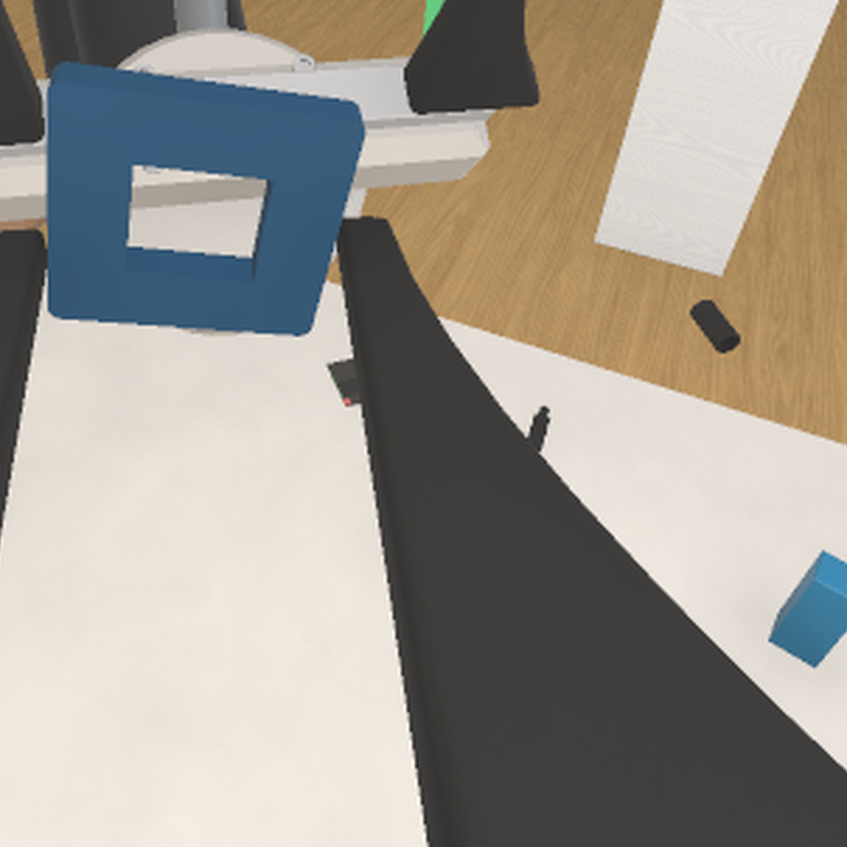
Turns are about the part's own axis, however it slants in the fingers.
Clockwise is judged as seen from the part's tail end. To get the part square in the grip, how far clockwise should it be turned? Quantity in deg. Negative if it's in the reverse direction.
-10
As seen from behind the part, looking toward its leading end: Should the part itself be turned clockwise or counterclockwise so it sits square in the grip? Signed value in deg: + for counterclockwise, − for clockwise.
10
